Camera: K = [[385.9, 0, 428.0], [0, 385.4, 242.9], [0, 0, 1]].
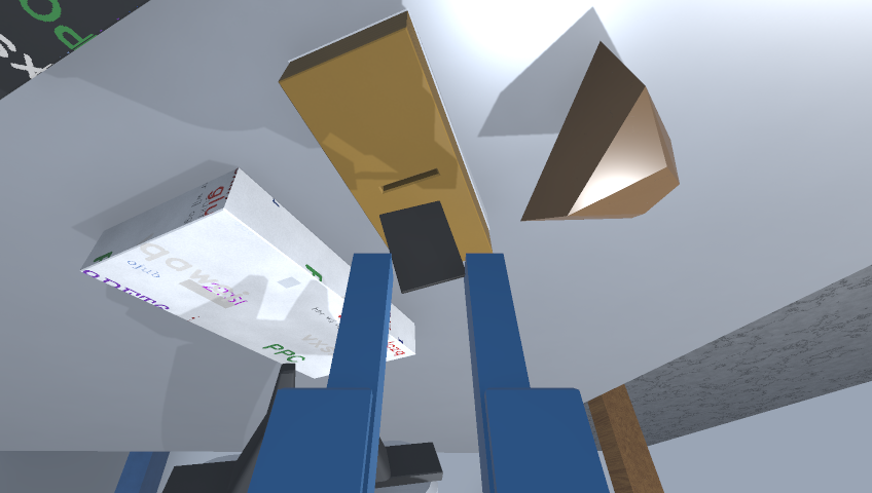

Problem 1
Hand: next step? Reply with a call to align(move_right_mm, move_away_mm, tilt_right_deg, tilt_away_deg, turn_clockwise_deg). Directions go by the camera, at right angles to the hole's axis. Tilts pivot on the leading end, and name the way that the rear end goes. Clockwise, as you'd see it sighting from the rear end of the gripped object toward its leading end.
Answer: align(-0.7, -1.4, -17, -19, -21)
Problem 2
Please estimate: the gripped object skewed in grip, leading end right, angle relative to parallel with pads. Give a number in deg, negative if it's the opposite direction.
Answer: -17
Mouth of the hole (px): (408, 181)
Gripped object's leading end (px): (409, 208)
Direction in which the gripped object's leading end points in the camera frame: [-0.29, -0.87, 0.40]
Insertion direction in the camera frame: [-0.02, -0.71, 0.70]
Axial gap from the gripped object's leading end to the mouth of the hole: 15.5 mm
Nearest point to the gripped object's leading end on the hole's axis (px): (408, 205)
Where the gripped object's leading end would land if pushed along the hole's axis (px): (410, 184)
